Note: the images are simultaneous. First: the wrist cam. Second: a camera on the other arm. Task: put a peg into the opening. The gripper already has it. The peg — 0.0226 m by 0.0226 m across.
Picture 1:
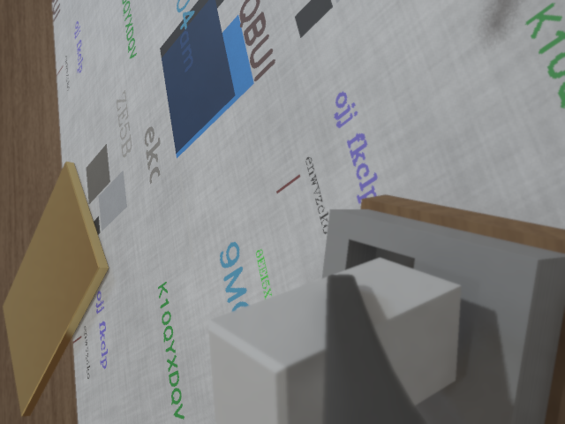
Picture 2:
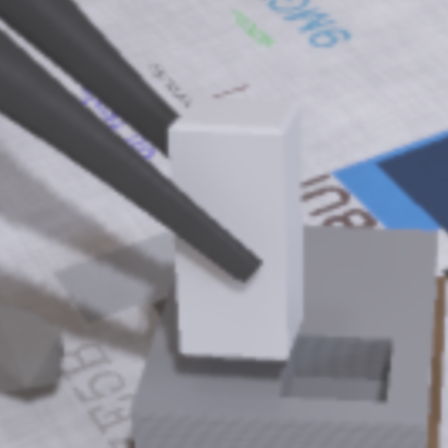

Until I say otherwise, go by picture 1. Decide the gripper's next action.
Swing the peg's tail end 11 degrees toward the top of the picture and 4 degrees to the near side, pivoting on its tip. Move the peg 7.5 mm toward the top of the picture and 18.8 mm to the far side. Then slide it straight in.
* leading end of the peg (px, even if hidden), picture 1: (419, 315)
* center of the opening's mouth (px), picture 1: (374, 290)
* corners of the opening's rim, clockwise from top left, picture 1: (348, 239), (415, 258), (402, 347), (339, 319)
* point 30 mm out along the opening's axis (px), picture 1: (286, 302)
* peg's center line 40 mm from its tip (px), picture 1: (285, 379)
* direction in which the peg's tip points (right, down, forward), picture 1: [0.77, -0.20, 0.60]
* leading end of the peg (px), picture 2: (244, 338)
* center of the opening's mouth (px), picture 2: (337, 367)
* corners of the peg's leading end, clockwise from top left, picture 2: (207, 317), (297, 322), (283, 361), (187, 355)
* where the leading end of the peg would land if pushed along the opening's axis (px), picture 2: (245, 364)
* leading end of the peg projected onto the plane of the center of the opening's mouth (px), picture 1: (438, 311)
